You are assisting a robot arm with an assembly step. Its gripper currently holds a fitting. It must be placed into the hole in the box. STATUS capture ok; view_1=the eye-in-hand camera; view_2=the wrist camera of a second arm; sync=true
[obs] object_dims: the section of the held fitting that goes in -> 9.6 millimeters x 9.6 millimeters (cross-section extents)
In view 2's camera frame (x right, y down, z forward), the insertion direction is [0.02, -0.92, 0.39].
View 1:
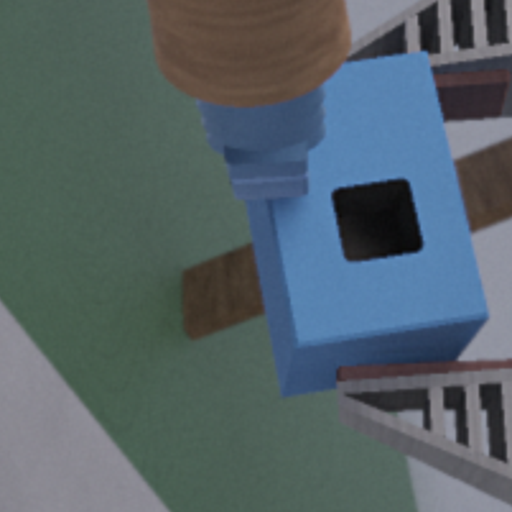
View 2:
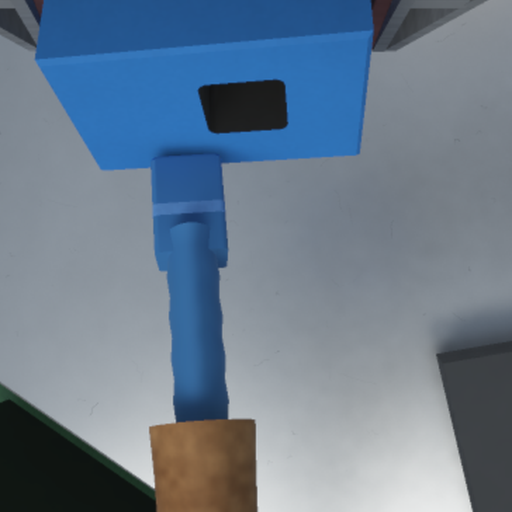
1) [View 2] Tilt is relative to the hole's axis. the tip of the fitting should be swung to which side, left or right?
right
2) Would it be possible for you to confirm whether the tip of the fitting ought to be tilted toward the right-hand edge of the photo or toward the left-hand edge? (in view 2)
It ought to be tilted toward the right-hand edge.
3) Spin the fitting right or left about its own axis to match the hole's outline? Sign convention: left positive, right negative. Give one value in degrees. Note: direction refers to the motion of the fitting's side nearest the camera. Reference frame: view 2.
+8
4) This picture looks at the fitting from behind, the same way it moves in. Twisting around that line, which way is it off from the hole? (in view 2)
Clockwise.
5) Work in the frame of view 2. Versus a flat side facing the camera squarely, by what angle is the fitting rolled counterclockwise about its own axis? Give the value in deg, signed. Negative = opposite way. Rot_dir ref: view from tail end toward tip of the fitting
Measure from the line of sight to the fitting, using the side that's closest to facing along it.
+1
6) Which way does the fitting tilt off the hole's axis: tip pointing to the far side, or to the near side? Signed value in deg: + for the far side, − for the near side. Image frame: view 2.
-6
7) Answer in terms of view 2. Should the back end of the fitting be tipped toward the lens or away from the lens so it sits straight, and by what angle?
Toward the lens, 6°
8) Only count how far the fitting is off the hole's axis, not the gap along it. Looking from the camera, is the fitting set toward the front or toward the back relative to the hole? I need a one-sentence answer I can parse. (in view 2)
It is set toward the back.
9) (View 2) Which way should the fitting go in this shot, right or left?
It should go right.
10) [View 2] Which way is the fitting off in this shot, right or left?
It's off to the left.
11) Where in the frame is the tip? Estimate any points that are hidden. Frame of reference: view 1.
[270, 163]
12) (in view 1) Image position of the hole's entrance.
[377, 220]
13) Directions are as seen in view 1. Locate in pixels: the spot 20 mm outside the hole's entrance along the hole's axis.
[402, 151]
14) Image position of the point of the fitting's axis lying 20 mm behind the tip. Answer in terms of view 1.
[261, 102]
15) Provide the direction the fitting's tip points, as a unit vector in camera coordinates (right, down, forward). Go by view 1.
[0.12, 0.18, 0.98]
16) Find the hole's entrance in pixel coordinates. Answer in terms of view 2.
[244, 108]
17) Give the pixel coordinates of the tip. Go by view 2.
[186, 168]
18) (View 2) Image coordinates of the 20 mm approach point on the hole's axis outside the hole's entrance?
[244, 257]
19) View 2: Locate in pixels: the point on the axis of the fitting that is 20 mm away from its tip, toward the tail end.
[195, 306]
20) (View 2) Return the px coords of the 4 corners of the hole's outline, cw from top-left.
[196, 85], [284, 78], [288, 128], [209, 134]
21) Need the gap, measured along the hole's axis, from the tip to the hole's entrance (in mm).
1 mm
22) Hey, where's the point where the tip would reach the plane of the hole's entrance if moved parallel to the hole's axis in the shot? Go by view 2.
[187, 162]
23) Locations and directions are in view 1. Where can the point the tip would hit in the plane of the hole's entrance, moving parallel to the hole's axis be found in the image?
[270, 166]
